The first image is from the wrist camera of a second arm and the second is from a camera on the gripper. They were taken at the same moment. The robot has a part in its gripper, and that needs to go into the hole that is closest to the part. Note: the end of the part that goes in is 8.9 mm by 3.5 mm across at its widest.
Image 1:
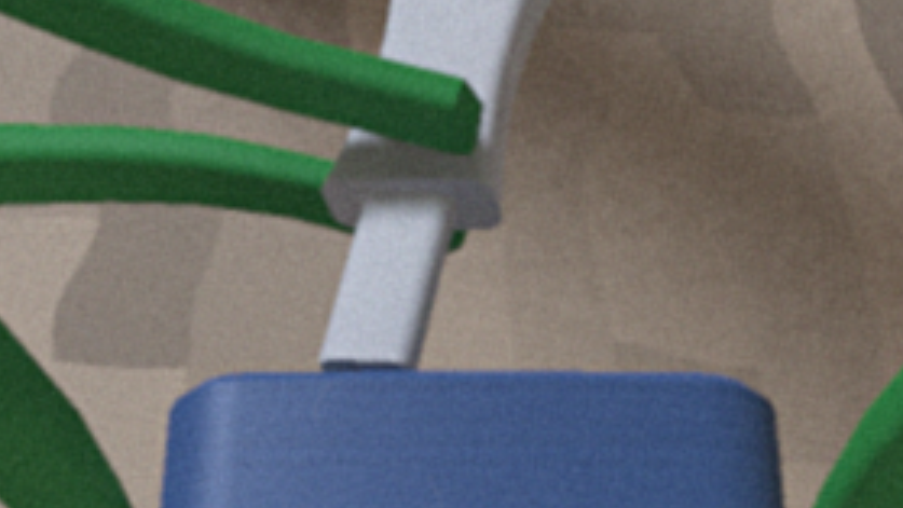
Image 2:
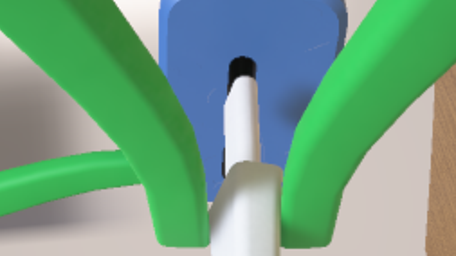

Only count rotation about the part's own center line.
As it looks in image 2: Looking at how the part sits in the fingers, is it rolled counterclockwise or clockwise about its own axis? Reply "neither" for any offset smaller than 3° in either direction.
Clockwise

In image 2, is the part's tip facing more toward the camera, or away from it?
Away

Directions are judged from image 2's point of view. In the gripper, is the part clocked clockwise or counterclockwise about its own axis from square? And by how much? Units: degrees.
Clockwise, 16°

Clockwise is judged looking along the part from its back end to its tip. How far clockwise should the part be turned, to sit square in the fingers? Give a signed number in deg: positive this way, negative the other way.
-16
